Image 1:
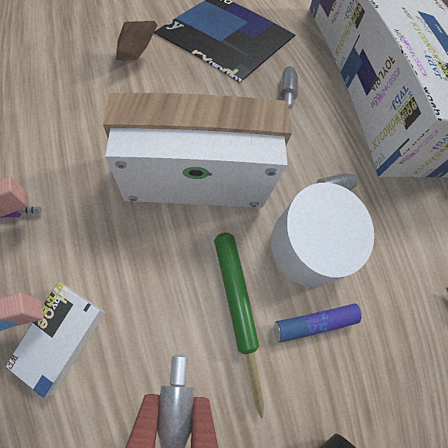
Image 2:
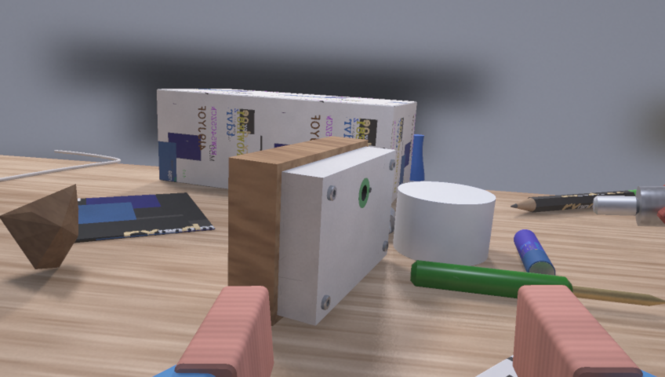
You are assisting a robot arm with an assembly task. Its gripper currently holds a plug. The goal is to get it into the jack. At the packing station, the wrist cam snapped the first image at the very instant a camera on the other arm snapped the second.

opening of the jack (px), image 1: (195, 173)
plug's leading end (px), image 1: (180, 354)
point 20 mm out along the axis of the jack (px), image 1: (194, 218)
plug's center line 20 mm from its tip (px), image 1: (175, 412)
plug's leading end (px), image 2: (593, 205)
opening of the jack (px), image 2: (364, 193)
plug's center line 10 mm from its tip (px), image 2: (634, 206)
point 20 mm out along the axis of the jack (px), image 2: (419, 201)
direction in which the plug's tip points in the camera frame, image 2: [-0.91, -0.01, 0.42]
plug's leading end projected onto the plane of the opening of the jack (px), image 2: (363, 173)
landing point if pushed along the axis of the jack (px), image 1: (190, 164)

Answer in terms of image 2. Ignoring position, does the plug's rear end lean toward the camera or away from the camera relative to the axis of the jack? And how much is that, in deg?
2° toward

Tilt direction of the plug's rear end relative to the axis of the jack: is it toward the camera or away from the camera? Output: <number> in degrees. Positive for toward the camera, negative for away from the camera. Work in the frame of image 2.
2

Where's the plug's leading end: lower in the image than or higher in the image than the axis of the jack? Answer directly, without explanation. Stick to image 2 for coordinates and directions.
higher

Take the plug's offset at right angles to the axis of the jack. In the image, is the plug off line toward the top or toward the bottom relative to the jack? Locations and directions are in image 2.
Toward the top

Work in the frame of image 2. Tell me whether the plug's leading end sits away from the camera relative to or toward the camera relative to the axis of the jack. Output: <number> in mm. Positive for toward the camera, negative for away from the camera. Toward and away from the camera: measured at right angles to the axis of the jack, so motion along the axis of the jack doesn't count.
3.8

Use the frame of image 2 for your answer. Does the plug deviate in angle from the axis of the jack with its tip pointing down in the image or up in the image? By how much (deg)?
7° down

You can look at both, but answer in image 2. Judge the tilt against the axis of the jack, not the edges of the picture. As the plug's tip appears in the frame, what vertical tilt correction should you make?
Tip tilted up
